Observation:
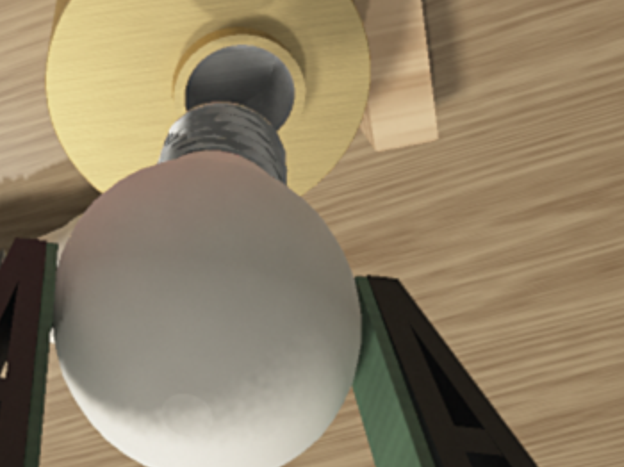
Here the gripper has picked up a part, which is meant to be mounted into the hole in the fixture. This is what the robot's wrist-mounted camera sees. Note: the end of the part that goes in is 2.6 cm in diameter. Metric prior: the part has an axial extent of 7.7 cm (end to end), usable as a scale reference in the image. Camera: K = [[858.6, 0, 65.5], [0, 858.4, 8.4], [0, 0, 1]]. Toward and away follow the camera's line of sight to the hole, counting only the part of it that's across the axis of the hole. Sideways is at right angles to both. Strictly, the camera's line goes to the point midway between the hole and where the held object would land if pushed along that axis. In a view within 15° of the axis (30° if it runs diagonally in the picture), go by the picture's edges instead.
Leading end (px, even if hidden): [223, 156]
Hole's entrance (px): [239, 96]
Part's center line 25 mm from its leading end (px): [215, 214]
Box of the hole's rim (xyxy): [184, 44, 294, 146]
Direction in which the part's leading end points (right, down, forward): [0.23, -0.26, 0.94]
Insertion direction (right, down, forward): [0.04, -0.29, 0.96]
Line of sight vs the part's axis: 25 degrees
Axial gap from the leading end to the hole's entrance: 36.0 mm
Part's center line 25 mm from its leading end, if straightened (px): [242, 219]
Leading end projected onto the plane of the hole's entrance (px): [203, 91]
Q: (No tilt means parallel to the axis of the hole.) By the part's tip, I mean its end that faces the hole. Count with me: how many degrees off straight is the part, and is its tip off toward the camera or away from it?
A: 5 degrees, away from the camera.
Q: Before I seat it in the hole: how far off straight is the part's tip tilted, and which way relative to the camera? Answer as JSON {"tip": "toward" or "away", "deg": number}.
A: {"tip": "away", "deg": 5}
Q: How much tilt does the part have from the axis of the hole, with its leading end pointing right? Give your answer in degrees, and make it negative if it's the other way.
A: 10
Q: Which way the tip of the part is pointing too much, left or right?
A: It points too much to the right.
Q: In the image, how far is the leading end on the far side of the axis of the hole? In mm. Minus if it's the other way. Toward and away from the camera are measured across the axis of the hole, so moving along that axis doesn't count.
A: -4.4
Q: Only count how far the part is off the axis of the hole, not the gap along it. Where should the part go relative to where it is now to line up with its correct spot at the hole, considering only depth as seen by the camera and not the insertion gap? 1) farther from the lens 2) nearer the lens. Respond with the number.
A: 1
